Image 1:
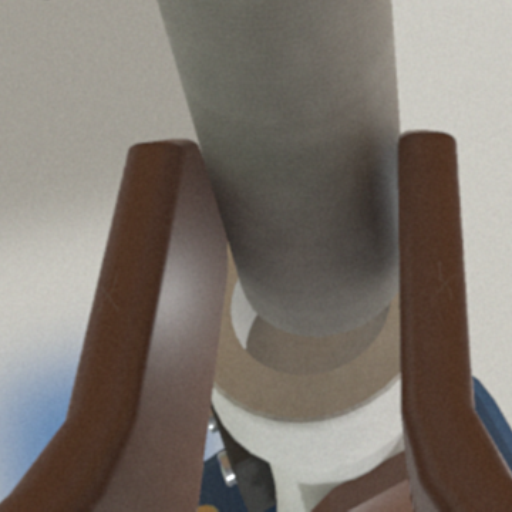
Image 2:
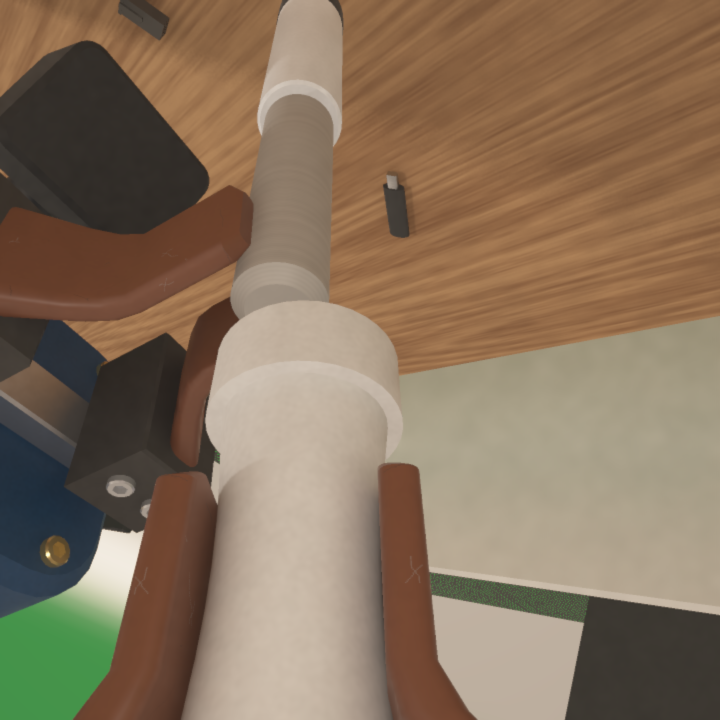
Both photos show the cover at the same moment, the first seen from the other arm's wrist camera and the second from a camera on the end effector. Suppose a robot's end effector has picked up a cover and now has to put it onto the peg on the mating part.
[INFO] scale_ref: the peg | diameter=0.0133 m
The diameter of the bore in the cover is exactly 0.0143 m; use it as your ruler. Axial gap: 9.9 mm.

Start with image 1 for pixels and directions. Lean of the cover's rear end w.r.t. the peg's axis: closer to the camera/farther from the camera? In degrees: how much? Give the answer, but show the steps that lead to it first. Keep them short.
Leading end at (311, 297)
30 mm back along its center line: (340, 440)
If it were straight, that would be at (340, 440)
The difference has a component of 0.0 px closer to the camera
At about 9.13 px/mm, that's 0.0 / 9.13 = 0.0 mm
Its rear end leans asin(0.0 / 30) = 0° that way
=> 0°

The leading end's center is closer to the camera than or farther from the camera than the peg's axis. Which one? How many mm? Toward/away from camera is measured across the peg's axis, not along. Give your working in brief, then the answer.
Image 1: leading end at (311, 297), peg at (326, 270)
Image 2: leading end at (308, 367), peg at (278, 311)
Let g be the gap along the axis, d the offset away from image 1's camera, and s the offset to the right in image 1
s ≈ -1.6 mm
In image 1 it looks 2.0 mm out along the axis: 0.53 g - 0.84 d - 0.02 s = 2.0
In image 2 it looks 4.3 mm across the axis (right is positive): 0.9 d - 0.43 s = 4.3
Solving: g = 10.1 mm, d = 4.0 mm
=> 4.0 mm farther

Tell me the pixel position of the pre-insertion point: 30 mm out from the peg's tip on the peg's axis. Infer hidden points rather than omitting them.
(355, 433)

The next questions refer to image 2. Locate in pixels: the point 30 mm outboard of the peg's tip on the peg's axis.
(257, 509)

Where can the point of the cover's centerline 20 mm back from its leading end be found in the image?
(300, 511)

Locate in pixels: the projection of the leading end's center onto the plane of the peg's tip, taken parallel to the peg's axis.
(311, 313)

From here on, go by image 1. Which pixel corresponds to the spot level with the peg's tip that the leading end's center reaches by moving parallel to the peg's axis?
(298, 233)
